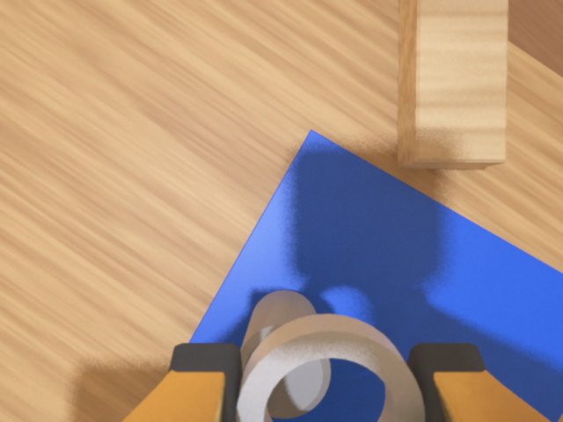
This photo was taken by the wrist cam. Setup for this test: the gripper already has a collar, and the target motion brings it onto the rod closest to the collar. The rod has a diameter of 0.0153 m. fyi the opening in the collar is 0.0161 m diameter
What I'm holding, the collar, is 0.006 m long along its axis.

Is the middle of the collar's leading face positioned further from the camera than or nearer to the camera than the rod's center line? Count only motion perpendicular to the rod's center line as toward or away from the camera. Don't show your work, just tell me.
Nearer

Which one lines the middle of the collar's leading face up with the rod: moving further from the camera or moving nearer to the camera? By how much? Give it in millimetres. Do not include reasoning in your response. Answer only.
Further, 1 mm
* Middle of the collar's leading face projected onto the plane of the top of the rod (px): (319, 366)

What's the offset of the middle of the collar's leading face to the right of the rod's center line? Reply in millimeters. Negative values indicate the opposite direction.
+6

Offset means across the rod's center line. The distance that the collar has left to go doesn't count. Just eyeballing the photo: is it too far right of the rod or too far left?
It's too far right.
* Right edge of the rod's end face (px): (322, 371)
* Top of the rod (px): (283, 374)
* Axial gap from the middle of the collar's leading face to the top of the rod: 10 mm
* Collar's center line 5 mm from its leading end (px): (329, 417)

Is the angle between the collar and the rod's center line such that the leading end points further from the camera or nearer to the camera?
Nearer

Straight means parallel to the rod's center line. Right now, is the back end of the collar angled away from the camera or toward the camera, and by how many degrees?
Away from the camera, 6 degrees
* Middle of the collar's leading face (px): (325, 394)
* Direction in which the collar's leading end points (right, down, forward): [0.00, -0.12, 0.99]
